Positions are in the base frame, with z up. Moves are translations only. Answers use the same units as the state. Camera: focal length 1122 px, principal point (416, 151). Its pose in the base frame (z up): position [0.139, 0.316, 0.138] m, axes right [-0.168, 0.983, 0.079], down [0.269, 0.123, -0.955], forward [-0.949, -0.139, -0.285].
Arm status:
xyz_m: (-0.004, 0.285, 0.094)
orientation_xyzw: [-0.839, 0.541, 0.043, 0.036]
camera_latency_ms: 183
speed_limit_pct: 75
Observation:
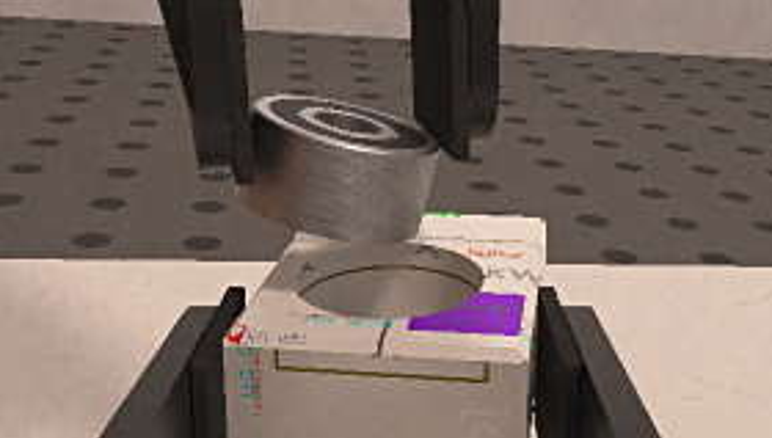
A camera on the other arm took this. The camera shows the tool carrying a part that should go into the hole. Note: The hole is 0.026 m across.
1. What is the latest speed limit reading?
75%
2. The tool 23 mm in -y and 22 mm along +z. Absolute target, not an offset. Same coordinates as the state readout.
(-0.004, 0.262, 0.116)
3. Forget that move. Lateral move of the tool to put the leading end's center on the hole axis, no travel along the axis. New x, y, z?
(-0.001, 0.294, 0.095)
